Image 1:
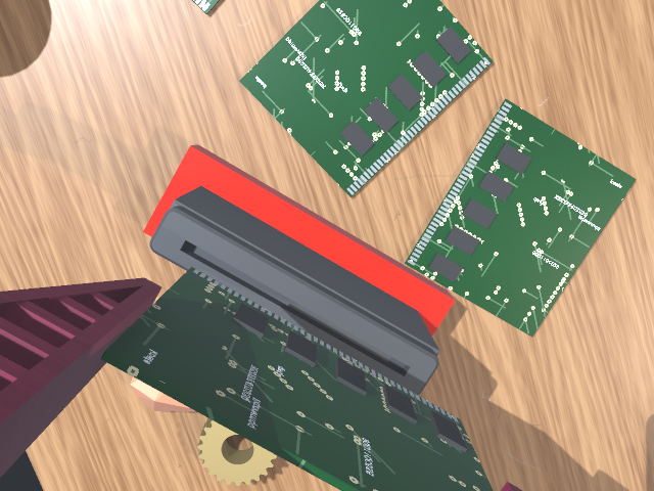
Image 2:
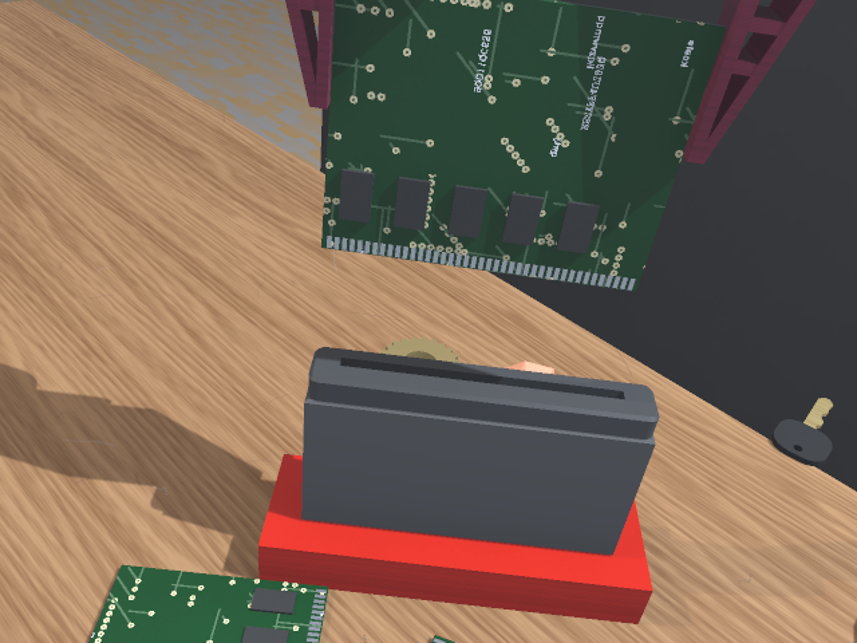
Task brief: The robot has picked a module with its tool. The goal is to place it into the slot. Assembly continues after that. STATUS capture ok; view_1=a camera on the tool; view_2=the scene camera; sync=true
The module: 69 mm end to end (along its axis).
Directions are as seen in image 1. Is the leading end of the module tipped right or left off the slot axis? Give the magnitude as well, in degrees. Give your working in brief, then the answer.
Leading end at (327, 346)
50 mm back along its center line: (327, 428)
If it were straight, that would be at (331, 430)
The difference has a component of 4.7 px left
At about 5.13 px/mm, that's 4.7 / 5.13 = 0.9 mm
Its rear end leans asin(0.9 / 50) = 1° that way, so its leading end points right
So: right, 1°
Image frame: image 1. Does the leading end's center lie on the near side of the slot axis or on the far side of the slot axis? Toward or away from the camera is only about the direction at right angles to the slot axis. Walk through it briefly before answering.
Image 1: leading end at (327, 346), slot at (297, 309)
Image 2: leading end at (479, 268), slot at (482, 378)
Let g be the gap along the axis, d the offset away from image 1's camera, and s the offset to the right in image 1
s ≈ 9.1 mm
In image 1 it looks 9.1 mm out along the axis: 0.27 g + 0.96 d - 0.07 s = 9.1
In image 2 it looks 28.2 mm out along the axis: 0.77 g + 0.51 d - 0.37 s = 28.2
Solving: g = 42.1 mm, d = -1.7 mm
So: near side
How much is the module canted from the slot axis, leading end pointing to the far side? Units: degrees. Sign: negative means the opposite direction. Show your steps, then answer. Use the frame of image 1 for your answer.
Leading end at (327, 346)
50 mm back along its center line: (327, 428)
If it were straight, that would be at (331, 430)
The difference has a component of 2.4 px to the near side
At about 4.79 px/mm, that's 2.4 / 4.79 = 0.5 mm
Its rear end leans asin(0.5 / 50) = 1° that way, so its leading end points to the far side
So: 1
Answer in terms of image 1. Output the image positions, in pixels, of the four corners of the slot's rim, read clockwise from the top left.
(185, 240), (410, 367), (404, 376), (179, 250)
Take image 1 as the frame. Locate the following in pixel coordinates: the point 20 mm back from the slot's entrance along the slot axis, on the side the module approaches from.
(295, 327)
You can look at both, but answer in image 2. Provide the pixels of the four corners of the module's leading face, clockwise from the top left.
(329, 246), (627, 287), (628, 291), (328, 249)
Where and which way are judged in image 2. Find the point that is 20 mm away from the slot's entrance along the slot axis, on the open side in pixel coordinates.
(493, 325)
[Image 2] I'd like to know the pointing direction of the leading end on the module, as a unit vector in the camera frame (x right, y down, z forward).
[-0.13, 0.80, 0.59]
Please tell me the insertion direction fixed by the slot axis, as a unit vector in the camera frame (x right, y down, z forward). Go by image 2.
[-0.11, 0.80, 0.59]
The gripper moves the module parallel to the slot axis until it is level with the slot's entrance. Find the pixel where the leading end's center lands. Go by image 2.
(458, 388)
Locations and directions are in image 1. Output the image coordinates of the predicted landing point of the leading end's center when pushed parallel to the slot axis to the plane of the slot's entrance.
(325, 305)
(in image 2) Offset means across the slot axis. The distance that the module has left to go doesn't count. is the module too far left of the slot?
yes
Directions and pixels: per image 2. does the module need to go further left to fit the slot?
no
